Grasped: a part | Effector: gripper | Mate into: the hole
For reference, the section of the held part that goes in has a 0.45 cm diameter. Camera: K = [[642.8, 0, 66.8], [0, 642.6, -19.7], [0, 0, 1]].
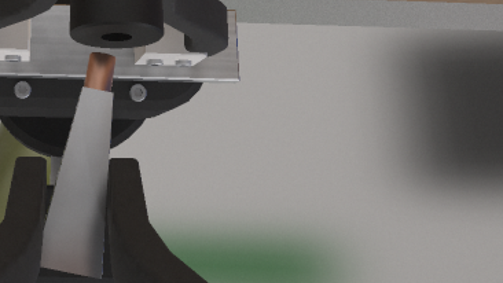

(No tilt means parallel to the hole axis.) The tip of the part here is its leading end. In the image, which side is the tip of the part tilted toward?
Right
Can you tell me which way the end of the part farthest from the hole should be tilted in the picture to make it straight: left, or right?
Right
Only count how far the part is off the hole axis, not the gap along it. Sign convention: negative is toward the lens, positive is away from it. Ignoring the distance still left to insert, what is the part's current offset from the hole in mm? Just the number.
3.0
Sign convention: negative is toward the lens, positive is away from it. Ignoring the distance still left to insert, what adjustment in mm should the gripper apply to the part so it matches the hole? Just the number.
-3.0
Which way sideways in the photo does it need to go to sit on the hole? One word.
right
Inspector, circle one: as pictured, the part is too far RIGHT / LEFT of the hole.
Left
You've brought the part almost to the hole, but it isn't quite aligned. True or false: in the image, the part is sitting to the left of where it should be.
True
